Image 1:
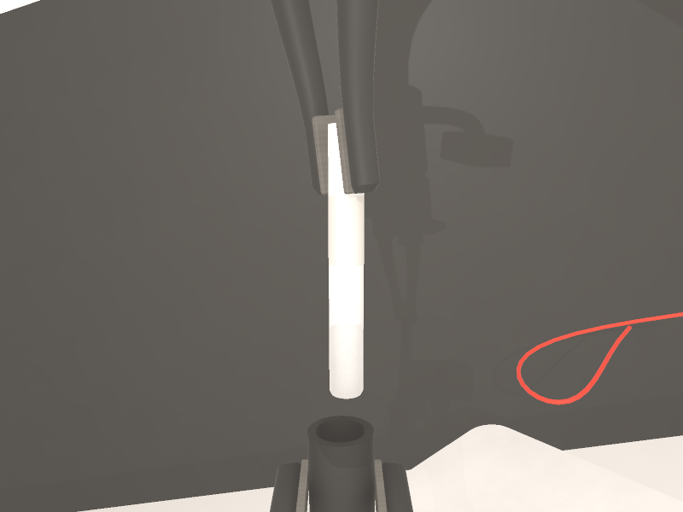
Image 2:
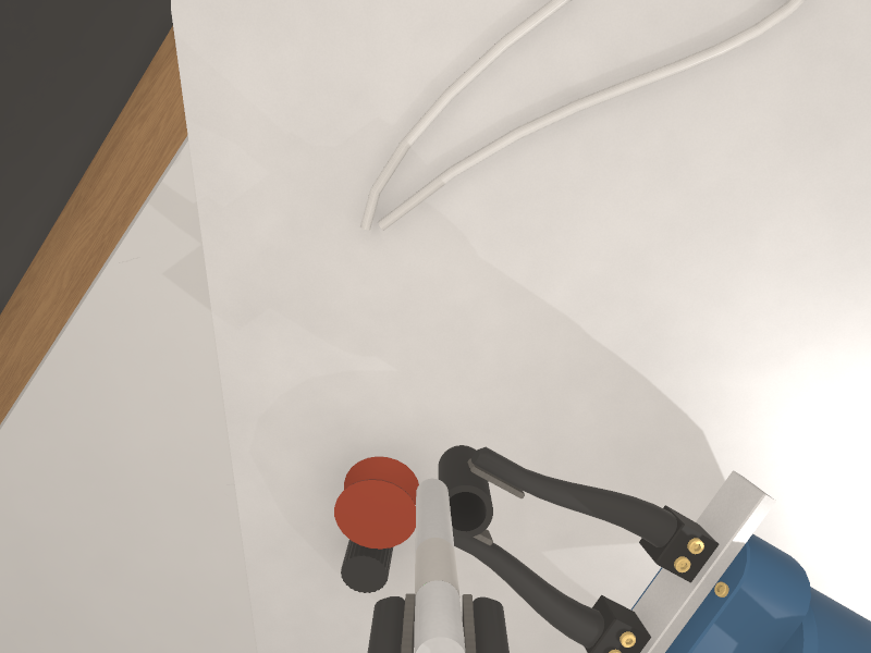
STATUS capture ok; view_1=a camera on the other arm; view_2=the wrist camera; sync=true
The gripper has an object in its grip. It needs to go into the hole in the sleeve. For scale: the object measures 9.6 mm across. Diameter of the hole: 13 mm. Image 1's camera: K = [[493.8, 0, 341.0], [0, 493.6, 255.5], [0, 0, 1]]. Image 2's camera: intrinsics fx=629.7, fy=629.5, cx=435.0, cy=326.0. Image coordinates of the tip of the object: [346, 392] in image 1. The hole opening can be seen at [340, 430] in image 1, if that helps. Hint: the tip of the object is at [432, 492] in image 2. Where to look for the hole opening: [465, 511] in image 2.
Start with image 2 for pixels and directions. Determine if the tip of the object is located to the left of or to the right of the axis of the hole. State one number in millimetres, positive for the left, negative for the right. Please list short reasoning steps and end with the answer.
Tip at [432, 492], hole at [465, 511]
Gap along the axis ≈ 4.9 mm
Pushed straight in, it lands at [432, 485]
Its miss has a component of 32.2 px to the left
Scale that way ≈ 3.24 px/mm
Offset = 32.2 / 3.24 = 9.9 mm
Final answer: 9.9

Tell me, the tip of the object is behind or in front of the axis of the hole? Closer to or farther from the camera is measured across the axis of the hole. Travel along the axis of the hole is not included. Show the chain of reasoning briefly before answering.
Image 2: tip at [432, 492], hole at [465, 511]
Image 1: tip at [346, 392], hole at [340, 430]
Let g be the gap along the axis, d the offset away from image 2's camera, and s the offset to the right in image 2
s ≈ -9.9 mm
In image 2 it looks -6.3 mm out along the axis: 0.43 g + 0.9 d + 0.05 s = -6.3
In image 1 it looks 10.2 mm out along the axis: 0.9 g - 0.24 d - 0.37 s = 10.2
Solving: g = 4.9 mm, d = -8.8 mm
Final answer: in front

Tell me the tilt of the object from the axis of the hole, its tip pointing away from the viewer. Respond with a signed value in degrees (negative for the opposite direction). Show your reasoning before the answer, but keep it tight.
If it were straight, the object would be seen about 24° from end-on
It's seen about 24° from end-on
Its back end leans 24 - 24 = 0°
Final answer: 0

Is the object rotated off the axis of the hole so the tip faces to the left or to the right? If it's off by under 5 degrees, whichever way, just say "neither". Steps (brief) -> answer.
Tip at [432, 492]
50 mm back along its center line: [436, 586]
If it were straight, that would be at [429, 585]
The difference has a component of 7.6 px to the right
At about 4.51 px/mm, that's 7.6 / 4.51 = 1.7 mm
Its back end leans asin(1.7 / 50) = 2° that way, so its tip points to the left
Final answer: neither
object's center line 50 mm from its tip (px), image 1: [346, 217]
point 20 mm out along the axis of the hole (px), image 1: [339, 355]
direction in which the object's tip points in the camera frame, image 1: [0.00, 0.99, 0.15]
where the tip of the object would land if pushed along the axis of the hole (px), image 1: [346, 408]
